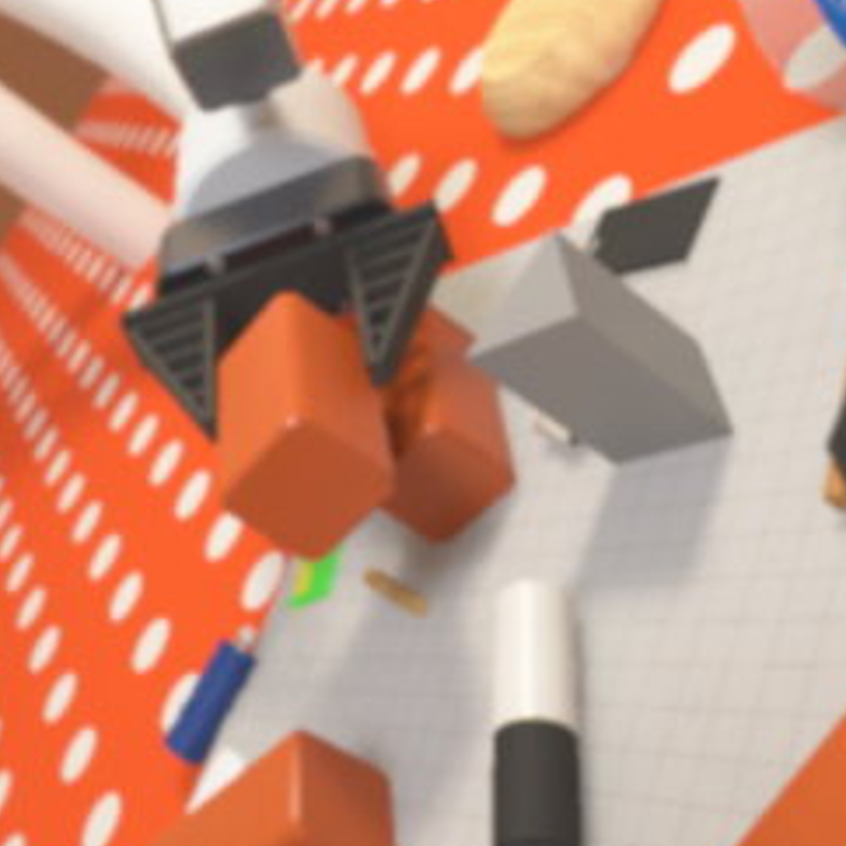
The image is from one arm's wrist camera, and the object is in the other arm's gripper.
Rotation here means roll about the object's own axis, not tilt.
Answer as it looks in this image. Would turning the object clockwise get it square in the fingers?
Yes

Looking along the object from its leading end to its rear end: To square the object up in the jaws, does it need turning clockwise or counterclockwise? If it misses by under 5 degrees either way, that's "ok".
Clockwise

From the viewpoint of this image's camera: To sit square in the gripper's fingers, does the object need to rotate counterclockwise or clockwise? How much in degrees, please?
Clockwise, 31 degrees
